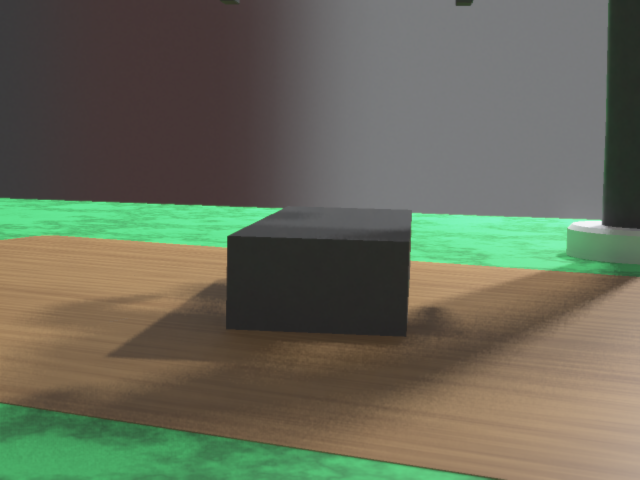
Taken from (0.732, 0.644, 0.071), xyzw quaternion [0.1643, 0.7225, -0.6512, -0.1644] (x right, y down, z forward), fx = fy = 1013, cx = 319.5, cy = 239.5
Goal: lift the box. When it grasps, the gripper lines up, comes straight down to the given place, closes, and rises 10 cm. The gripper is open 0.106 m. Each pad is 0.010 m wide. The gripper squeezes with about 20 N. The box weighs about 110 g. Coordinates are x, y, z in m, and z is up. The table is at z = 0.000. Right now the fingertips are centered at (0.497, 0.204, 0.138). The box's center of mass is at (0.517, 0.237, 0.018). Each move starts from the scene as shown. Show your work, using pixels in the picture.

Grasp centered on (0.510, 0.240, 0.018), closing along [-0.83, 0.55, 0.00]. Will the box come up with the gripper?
Open fingertips: (237, 254) and (468, 263)
Their height above the table: 0.018 m
Way in: clear.
The fingers overlap it by 0.018 m from their tips.
Width at the pads: 0.067 m
Once gripped, the pads press on it head-on.
Weight: about 110 g
Center of mass: (335, 258), 0.002 m horizontally from the middle of where it's gripped
The pads can hold that.
Answer: Yes.

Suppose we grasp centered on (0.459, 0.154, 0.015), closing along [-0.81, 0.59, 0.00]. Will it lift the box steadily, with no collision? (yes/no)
Open fingertips: (264, 239) and (453, 246)
Their height above the table: 0.015 m
Way in: clear.
Between the pads: nothing. They close 0.006 m to the side of it.
Answer: no
